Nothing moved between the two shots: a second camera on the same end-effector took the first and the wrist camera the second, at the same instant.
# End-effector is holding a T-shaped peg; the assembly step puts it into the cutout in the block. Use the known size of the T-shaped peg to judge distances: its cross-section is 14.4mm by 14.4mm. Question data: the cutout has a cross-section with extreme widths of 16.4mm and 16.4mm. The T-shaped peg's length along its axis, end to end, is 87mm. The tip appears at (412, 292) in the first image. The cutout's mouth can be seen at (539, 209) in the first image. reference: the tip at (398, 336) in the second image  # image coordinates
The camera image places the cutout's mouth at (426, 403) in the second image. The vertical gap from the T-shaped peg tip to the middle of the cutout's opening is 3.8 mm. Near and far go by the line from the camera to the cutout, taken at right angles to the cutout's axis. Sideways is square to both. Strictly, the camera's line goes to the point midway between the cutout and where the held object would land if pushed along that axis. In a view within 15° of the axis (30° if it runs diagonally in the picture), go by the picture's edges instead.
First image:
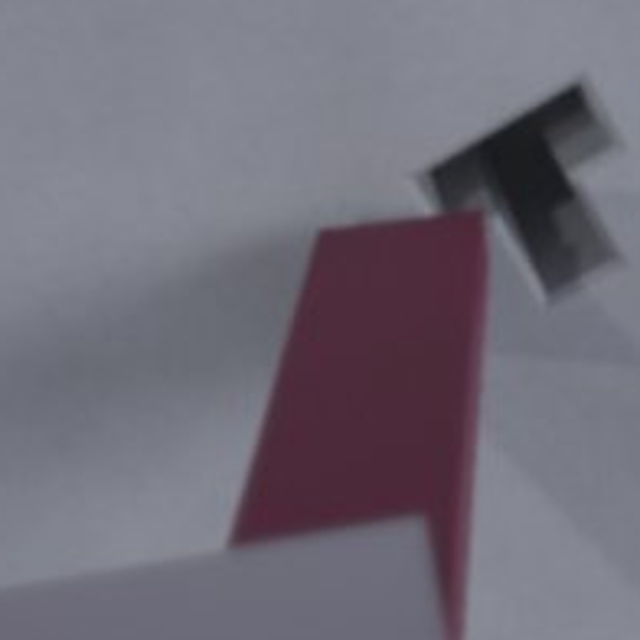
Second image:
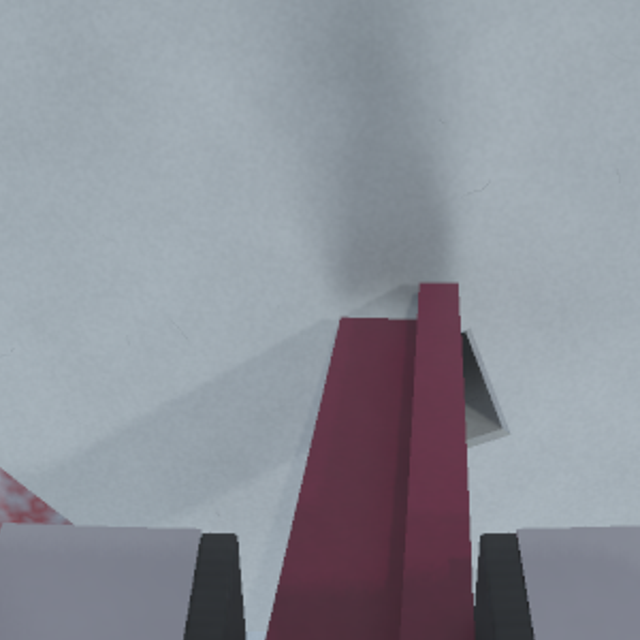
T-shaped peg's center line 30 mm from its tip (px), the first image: (382, 484)
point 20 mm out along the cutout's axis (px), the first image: (580, 295)
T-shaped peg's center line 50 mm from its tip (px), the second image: (378, 545)
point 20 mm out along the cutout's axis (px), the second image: (434, 496)
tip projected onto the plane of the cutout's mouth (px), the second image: (397, 321)
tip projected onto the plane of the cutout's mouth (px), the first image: (408, 276)
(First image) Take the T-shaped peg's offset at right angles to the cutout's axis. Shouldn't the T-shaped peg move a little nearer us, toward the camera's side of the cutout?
Yes
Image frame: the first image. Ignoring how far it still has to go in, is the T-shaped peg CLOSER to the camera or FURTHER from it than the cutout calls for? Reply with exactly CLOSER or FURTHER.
FURTHER
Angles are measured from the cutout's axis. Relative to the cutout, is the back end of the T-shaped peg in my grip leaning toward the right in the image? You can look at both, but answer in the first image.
No
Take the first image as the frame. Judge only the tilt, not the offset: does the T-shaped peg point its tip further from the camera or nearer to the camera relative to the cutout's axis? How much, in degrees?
nearer, 2 degrees
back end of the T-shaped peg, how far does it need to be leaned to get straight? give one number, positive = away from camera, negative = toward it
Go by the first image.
-2°
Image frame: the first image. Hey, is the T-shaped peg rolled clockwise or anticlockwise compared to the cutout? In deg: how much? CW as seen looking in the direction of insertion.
clockwise, 21 degrees
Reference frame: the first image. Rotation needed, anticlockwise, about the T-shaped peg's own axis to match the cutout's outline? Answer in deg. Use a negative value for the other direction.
21
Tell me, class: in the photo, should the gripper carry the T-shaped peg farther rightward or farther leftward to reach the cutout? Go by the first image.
It should carry it farther rightward.
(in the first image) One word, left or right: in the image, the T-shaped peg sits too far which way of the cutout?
left
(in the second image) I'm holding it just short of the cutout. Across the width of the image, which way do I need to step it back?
To the right.
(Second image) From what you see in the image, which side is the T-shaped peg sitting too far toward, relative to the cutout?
The left
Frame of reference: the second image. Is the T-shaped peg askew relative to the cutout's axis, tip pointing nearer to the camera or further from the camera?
further
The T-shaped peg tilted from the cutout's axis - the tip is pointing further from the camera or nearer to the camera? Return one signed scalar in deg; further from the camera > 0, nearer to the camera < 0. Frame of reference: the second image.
10
